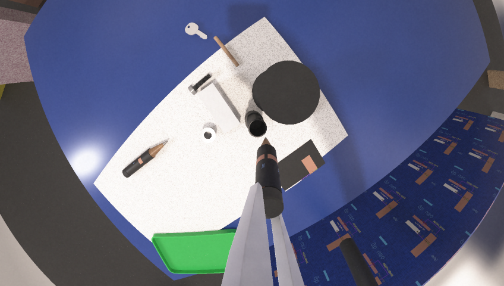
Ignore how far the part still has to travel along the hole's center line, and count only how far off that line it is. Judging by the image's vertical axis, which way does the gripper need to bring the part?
Up
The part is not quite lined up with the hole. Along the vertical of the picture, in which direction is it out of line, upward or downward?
Downward
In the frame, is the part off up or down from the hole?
down
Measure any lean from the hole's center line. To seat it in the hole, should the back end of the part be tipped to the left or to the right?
right
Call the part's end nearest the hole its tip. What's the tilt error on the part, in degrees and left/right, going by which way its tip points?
6° right
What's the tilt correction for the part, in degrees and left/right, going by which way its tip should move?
6° left
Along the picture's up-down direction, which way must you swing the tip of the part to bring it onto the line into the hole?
Downward
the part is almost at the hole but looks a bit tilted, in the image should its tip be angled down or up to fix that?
its tip should be angled down.
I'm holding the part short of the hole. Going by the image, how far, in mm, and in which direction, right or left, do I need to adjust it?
8 mm, left
